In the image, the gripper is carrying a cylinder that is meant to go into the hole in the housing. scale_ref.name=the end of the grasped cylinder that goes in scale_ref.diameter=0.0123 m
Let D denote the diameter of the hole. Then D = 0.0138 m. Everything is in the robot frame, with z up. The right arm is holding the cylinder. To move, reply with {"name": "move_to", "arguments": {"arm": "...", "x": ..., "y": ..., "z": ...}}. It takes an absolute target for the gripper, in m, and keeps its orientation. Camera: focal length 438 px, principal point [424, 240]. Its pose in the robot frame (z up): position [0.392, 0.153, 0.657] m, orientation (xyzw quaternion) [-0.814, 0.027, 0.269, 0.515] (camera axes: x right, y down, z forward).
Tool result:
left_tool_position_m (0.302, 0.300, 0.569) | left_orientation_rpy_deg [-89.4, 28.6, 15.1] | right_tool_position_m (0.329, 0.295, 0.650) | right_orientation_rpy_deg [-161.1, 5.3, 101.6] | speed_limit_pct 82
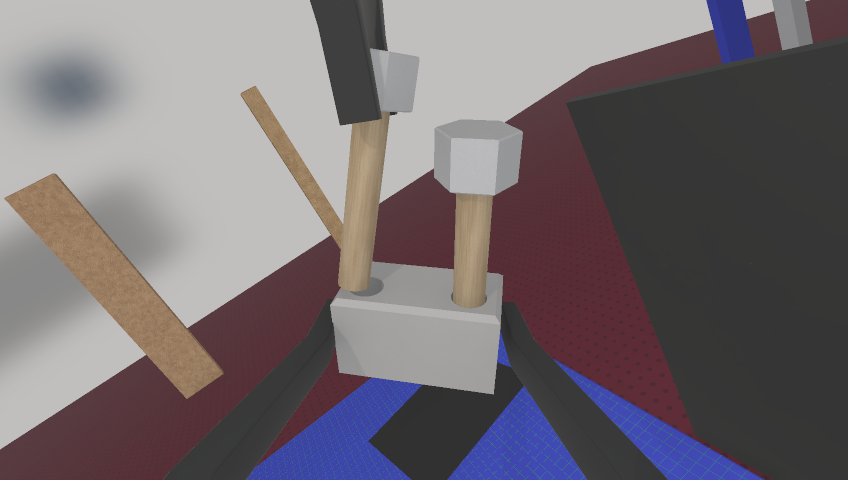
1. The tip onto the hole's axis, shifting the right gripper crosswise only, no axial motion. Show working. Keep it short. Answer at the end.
Now at (0.329, 0.295, 0.650)
Move by (0.004, 0.002, -0.002)
x: 0.329 + 0.004 = 0.333
y: 0.295 + 0.002 = 0.297
z: 0.650 - 0.002 = 0.648
Final answer: {"name": "move_to", "arguments": {"arm": "right", "x": 0.333, "y": 0.297, "z": 0.648}}
